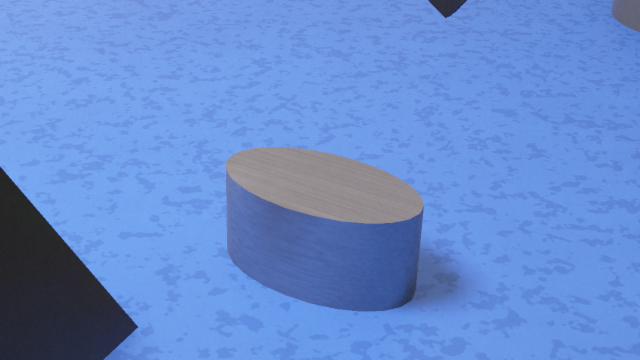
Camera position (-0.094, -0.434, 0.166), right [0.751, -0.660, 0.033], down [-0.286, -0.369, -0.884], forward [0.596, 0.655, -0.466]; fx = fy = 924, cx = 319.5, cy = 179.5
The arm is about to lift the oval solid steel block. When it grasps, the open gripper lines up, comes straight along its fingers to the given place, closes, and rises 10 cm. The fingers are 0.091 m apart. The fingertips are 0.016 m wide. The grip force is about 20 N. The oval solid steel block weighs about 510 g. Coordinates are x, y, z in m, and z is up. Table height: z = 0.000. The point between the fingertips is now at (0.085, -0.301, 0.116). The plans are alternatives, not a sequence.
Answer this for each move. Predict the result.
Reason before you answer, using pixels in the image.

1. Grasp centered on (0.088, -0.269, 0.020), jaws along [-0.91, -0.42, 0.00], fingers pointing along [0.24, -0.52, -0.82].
Open fingertips: (338, 310) and (439, 171)
Their height above the table: 0.020 m
Way in: clear.
The fingers overlap it by 0.019 m from their tips.
Width at the pads: 0.037 m
Once gripped, the pads press on it about 10° from head-on.
Weight: about 510 g
Center of mass: (319, 225)
The pads can hold that.
Answer: It's held firmly, and lifts cleanly.

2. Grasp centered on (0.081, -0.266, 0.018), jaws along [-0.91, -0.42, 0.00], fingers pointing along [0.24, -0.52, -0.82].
Open fingertips: (310, 323) and (418, 181)
Their height above the table: 0.018 m
Way in: clear.
The fingers overlap it by 0.022 m from their tips.
Width at the pads: 0.039 m
Once gripped, the pads press on it head-on.
Weight: about 510 g
Center of mass: (319, 225)
The pads can hold that.
Answer: It's held firmly, and lifts cleanly.

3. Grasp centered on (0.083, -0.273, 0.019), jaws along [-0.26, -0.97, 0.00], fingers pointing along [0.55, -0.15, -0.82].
Open fingertips: (324, 180) and (480, 328)
Their height above the table: 0.019 m
Way in: a finger hits the oval solid steel block at (274, 154).
Answer: A finger hits the oval solid steel block on the way in.

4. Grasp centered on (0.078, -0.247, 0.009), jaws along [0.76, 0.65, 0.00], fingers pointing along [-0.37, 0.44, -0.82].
Open fingertips: (298, 328) and (339, 179)
Their height above the table: 0.009 m
Way in: clear.
The fingers overlap it by 0.033 m from their tips.
Width at the pads: 0.043 m
Once gripped, the pads press on it about 5° from head-on.
Weight: about 510 g
Center of mass: (319, 225)
The pads can hold that.
Answer: It's held firmly, and lifts cleanly.

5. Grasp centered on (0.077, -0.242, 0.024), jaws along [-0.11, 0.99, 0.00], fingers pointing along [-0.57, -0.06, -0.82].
Open fingertips: (212, 152) and (424, 252)
Their height above the table: 0.024 m
Way in: clear.
The fingers overlap it by 0.014 m from their tips.
Width at the pads: 0.066 m
Once gripped, the pads press on it head-on.
Weight: about 510 g
Center of mass: (319, 225)
The pads can hold that.
Answer: It's held firmly, and lifts cleanly.

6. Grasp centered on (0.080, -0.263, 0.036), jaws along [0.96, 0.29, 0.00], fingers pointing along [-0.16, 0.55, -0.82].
Open fingertips: (279, 253) and (432, 134)
Their height above the table: 0.036 m
Way in: clear.
Between the pads: nothing. They close 0.001 m short of it.
Answer: The fingers miss it, and close on air.
